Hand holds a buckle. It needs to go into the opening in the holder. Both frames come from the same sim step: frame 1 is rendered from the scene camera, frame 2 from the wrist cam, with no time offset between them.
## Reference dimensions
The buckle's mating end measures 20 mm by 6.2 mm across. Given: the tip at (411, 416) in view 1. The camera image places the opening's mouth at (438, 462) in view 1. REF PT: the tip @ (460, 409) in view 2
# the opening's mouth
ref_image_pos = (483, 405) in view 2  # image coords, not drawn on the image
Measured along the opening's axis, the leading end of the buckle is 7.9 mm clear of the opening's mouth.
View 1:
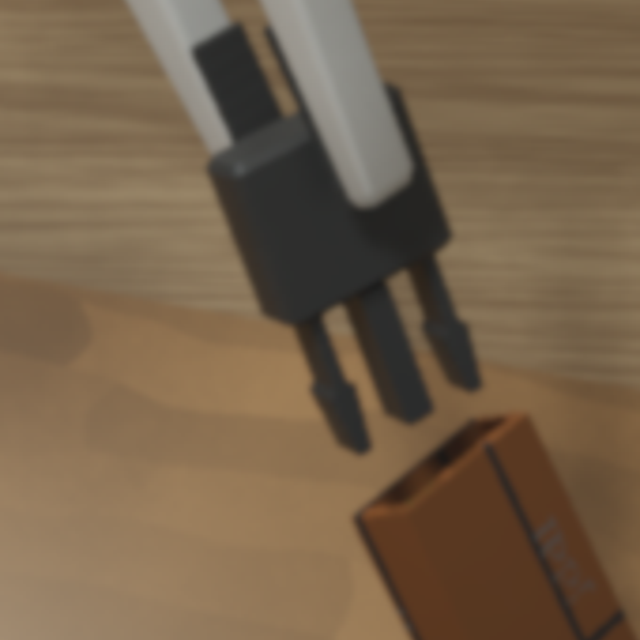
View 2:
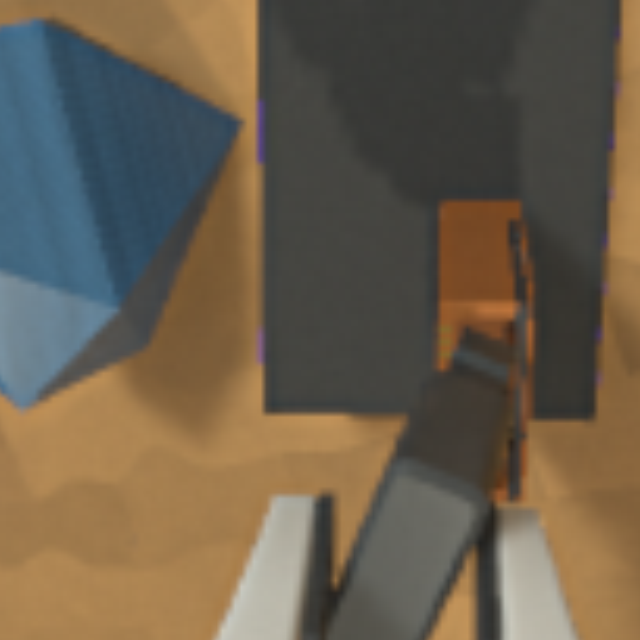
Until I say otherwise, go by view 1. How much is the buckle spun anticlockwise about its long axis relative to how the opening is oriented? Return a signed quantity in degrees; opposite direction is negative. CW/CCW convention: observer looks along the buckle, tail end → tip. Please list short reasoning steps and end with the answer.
Across its tip, its midline runs from (348, 451) to (472, 381)
Matched to the opening, that would run from (364, 454) to (456, 378)
So it's rolled about 20° clockwise
Answer: -20
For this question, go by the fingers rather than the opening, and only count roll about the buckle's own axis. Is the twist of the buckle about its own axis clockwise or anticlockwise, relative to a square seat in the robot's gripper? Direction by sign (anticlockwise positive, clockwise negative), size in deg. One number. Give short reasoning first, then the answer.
Across its tip, its midline runs from (348, 451) to (472, 381)
Square in the fingers, that would run from (362, 454) to (458, 378)
So it's rolled about 18° clockwise
Answer: -18
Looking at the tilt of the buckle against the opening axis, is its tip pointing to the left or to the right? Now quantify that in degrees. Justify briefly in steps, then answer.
Tip at (411, 416)
30 mm back along its center line: (327, 193)
If it were straight, that would be at (302, 194)
The difference has a component of 22.7 px to the right
At about 8.59 px/mm, that's 22.7 / 8.59 = 2.6 mm
Its tail end leans asin(2.6 / 30) = 5° that way, so its tip points to the left
Answer: left, 5°
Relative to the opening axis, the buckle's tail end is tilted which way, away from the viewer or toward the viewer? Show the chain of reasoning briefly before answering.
If it were straight, the buckle would be seen about 74° from end-on
It's seen about 67° from end-on
Its tail end leans 74 - 67 = 7° toward the viewer, so its tip points away from the viewer
Answer: toward
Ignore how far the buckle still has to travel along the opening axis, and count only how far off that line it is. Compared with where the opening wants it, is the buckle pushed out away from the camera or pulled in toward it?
Pulled in
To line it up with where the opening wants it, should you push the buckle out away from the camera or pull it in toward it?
Push out
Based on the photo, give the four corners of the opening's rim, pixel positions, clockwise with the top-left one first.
(366, 508), (471, 422), (510, 417), (404, 504)
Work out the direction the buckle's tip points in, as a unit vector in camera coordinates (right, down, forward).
[0.32, 0.87, 0.37]
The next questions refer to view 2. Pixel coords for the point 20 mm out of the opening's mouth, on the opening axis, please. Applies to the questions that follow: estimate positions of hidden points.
(487, 488)
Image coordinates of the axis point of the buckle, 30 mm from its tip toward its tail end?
(410, 543)
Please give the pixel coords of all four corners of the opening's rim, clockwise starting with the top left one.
(454, 316), (519, 317), (510, 490), (448, 488)
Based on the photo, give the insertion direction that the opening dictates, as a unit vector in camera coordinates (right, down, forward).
[0.02, -0.43, 0.90]
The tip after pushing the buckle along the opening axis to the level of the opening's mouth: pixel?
(459, 380)
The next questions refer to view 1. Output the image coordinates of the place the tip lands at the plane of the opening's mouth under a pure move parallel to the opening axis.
(438, 472)
